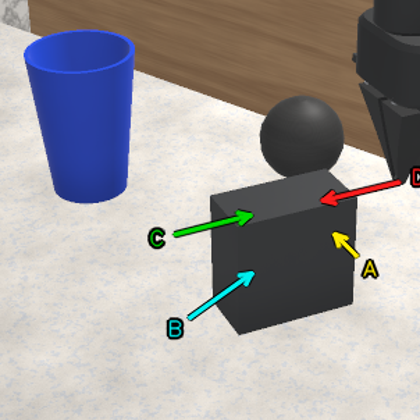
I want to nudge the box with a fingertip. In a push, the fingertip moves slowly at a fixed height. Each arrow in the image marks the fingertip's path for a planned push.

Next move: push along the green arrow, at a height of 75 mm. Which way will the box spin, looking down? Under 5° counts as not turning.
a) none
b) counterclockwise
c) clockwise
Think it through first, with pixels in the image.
The push goes from [175, 234] to [250, 215].
In the image, it goes mostly right.
The center of mass is at [282, 251]. Projected to the push's height, it's at [283, 206].
The push's line passes through the center of mass.
Pushing right, through the center of mass, slides it with almost no turn.
Answer: a
